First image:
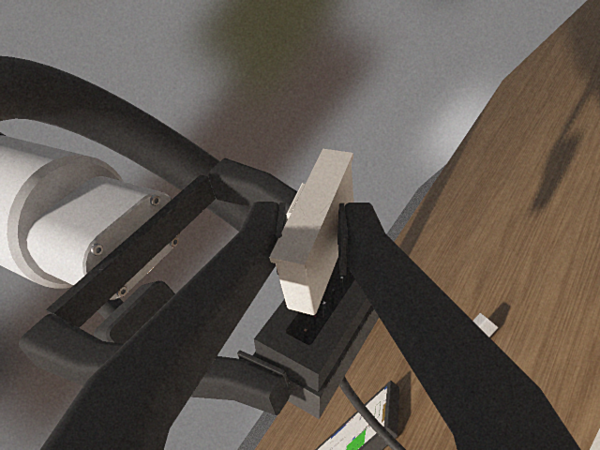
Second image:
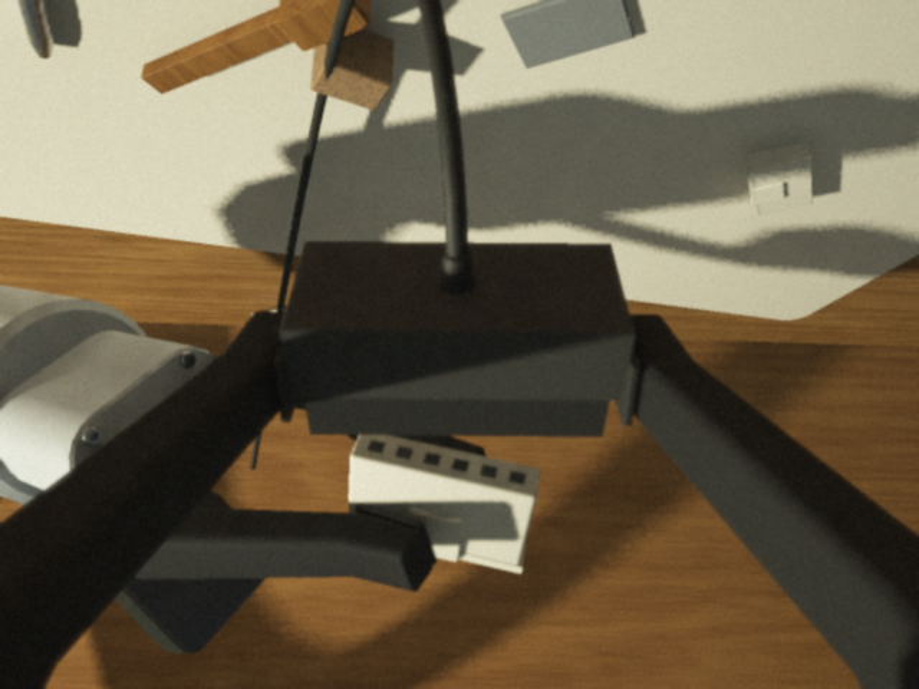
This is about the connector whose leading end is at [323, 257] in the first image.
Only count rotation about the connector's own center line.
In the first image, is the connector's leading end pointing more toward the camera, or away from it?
away
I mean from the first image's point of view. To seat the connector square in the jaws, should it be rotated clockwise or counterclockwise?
counterclockwise
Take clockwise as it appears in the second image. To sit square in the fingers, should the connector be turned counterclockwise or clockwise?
clockwise
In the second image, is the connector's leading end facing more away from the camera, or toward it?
toward
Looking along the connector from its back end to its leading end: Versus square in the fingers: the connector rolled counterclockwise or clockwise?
clockwise
